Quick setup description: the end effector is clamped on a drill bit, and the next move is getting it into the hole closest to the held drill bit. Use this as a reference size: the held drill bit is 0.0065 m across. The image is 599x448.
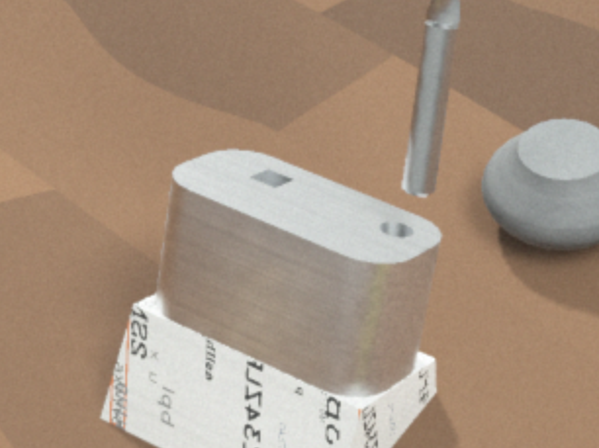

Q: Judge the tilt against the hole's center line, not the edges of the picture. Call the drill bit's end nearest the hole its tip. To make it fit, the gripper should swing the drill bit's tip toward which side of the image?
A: Left
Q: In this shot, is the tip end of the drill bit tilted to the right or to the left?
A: It's tilted to the right.
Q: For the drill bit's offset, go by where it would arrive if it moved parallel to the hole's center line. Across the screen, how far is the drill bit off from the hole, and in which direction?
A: 2.8 mm to the right
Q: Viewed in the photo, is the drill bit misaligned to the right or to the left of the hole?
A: Right
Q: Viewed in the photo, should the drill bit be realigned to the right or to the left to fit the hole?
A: Left
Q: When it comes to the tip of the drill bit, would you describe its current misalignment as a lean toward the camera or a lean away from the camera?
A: Toward
